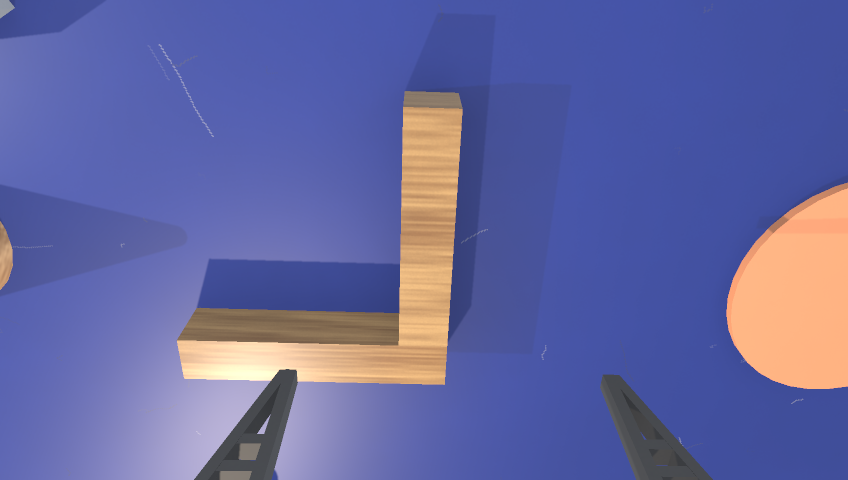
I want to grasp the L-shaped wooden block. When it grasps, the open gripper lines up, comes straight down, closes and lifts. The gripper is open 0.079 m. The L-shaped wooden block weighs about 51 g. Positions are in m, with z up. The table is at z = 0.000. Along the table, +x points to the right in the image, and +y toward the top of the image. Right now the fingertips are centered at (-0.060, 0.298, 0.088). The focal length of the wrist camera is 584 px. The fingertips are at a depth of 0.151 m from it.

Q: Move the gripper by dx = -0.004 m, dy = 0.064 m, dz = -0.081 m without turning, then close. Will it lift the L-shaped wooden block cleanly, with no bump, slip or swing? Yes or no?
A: No
